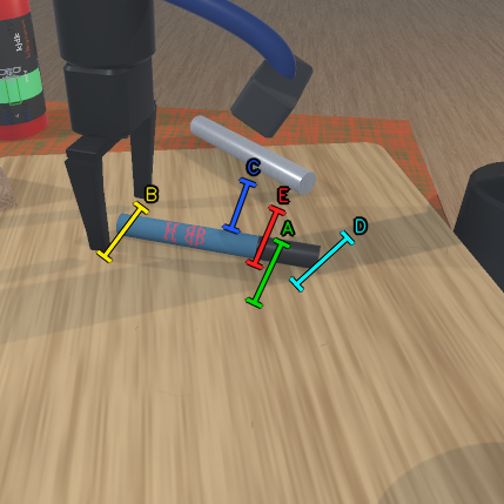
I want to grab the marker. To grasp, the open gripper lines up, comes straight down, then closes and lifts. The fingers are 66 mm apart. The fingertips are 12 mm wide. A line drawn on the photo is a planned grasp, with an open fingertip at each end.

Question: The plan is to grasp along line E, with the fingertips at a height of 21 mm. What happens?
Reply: The fingers miss it, and close on air.
